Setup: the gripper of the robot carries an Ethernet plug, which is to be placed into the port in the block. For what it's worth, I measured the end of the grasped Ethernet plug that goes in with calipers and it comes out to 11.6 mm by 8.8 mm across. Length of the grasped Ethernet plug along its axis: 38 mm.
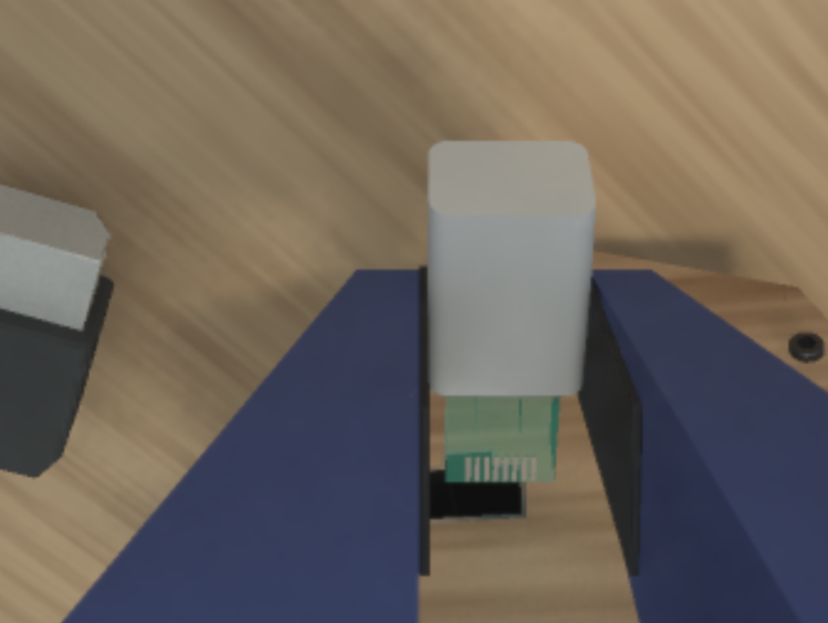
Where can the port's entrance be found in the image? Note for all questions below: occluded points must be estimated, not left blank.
(467, 492)

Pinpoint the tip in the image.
(498, 459)

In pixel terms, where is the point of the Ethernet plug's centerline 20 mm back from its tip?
(504, 321)

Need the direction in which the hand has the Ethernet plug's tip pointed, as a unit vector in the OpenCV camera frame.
[0.00, 0.85, 0.52]

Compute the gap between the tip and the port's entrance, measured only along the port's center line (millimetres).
4.7 mm

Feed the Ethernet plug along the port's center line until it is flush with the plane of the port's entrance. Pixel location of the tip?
(503, 488)

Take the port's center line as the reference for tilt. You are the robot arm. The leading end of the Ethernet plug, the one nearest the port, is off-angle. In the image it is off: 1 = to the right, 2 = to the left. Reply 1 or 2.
2

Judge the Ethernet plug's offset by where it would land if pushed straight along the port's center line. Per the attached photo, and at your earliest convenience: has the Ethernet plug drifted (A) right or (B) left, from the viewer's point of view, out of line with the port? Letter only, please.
A

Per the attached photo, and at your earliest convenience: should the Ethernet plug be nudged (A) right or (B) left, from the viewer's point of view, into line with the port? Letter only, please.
B
